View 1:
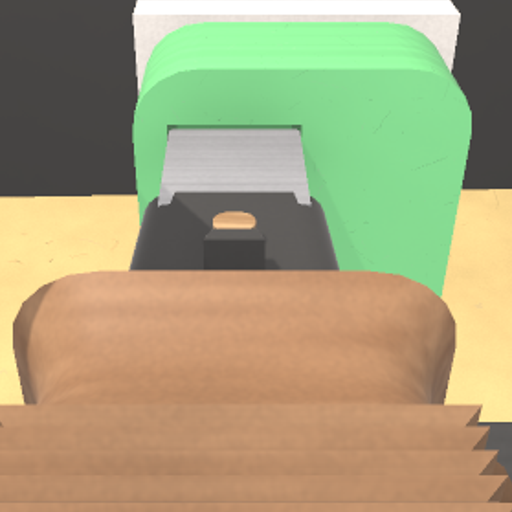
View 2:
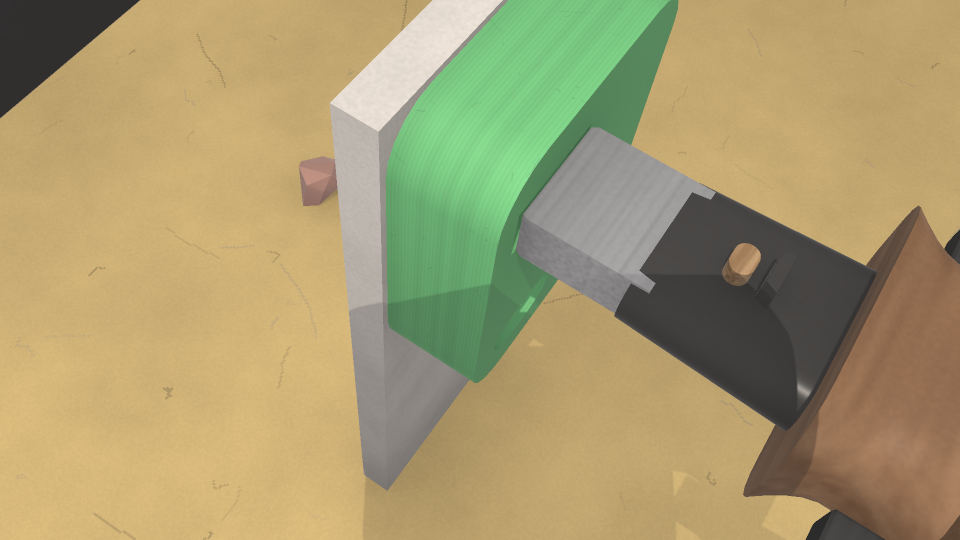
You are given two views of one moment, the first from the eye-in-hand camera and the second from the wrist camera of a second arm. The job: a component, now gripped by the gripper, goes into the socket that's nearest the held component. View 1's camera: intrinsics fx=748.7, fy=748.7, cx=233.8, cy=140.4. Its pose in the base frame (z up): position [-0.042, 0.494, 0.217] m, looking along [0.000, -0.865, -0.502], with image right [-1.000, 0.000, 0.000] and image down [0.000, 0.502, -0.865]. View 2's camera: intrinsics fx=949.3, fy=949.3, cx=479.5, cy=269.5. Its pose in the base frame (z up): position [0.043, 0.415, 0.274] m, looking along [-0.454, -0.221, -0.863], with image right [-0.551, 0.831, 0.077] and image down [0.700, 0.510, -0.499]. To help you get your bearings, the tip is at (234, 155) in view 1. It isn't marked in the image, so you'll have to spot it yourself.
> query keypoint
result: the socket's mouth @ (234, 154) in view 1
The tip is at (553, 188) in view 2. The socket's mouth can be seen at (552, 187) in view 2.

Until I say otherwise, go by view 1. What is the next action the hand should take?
It's lined up and straight, so slide it straight in.
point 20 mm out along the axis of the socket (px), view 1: (234, 224)
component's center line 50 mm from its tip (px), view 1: (234, 384)
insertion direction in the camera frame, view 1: [0.00, -0.50, 0.86]
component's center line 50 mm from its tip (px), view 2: (840, 354)
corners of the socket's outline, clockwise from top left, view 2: (594, 120), (582, 163), (510, 255), (519, 215)
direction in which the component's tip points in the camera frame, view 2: [-0.83, -0.51, 0.22]
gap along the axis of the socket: 0 mm
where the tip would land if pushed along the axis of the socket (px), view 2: (552, 187)
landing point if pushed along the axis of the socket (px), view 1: (234, 154)
